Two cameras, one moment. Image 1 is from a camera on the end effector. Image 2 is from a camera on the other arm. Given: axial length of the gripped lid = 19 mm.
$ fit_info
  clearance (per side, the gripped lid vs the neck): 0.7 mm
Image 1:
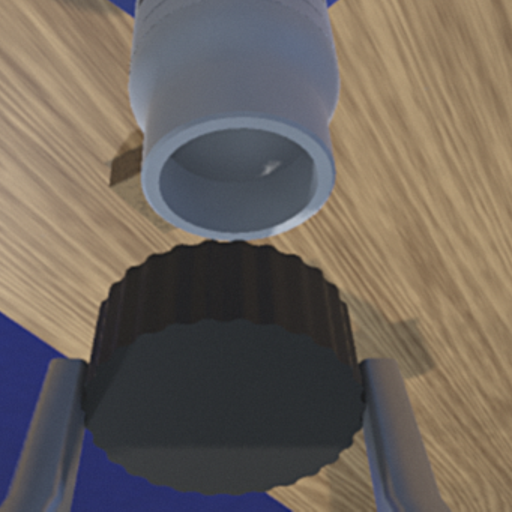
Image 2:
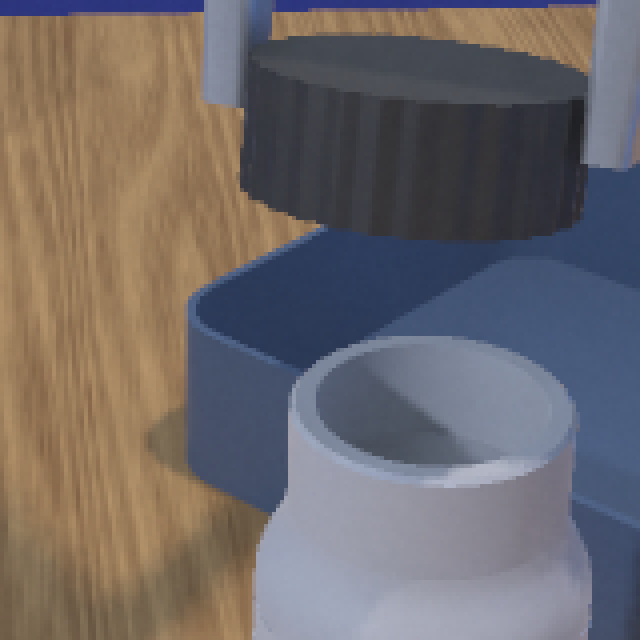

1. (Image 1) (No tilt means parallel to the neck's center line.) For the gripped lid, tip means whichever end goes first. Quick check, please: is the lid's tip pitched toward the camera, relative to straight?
No
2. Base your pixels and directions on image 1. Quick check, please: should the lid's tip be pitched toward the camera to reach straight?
Yes
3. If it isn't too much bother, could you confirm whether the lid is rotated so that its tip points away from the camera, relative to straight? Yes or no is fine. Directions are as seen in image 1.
Yes
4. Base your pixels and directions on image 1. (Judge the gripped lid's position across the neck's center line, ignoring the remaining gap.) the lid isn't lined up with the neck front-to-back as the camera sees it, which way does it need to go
forward, toward the camera
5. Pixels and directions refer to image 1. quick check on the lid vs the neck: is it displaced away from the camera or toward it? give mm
away from the camera, 3.5 mm
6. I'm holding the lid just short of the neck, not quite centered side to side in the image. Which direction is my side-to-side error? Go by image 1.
Leftward.
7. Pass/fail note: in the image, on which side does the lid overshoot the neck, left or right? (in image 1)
Left
